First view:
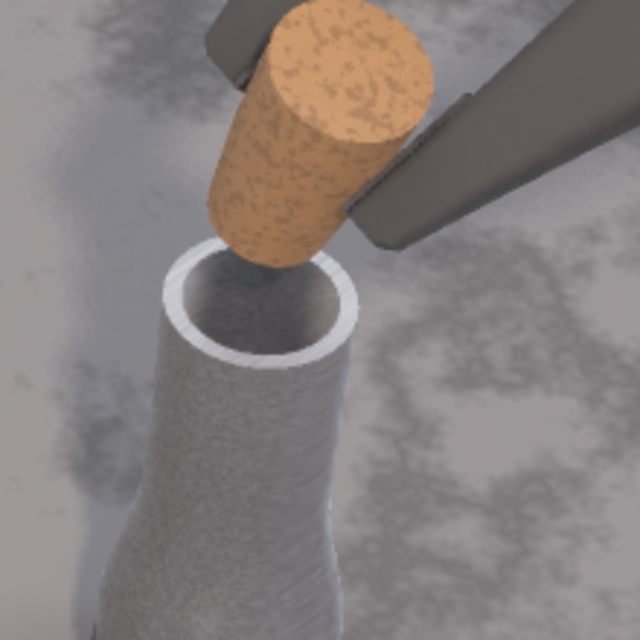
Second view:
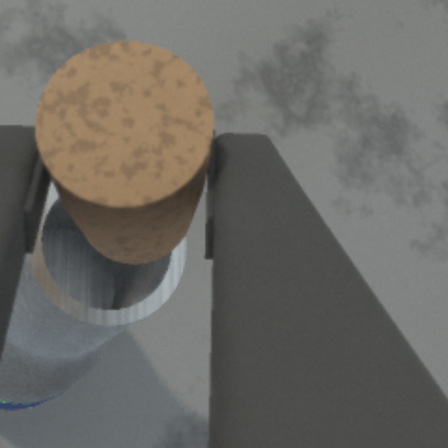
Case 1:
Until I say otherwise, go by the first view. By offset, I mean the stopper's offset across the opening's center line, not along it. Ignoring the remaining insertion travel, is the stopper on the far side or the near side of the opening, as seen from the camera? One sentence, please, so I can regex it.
It is on the near side.
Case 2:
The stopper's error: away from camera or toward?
Toward the camera.
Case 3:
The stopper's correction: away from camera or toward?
Away from the camera.
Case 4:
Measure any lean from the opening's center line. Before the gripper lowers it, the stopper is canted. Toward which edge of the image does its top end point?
Right
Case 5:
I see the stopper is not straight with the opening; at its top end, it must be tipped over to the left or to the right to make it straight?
It must be tipped to the left.
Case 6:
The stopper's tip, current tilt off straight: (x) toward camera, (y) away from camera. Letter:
y
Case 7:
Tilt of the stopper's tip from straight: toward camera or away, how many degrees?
Away, 13°
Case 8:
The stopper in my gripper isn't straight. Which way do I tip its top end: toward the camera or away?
Away from the camera.
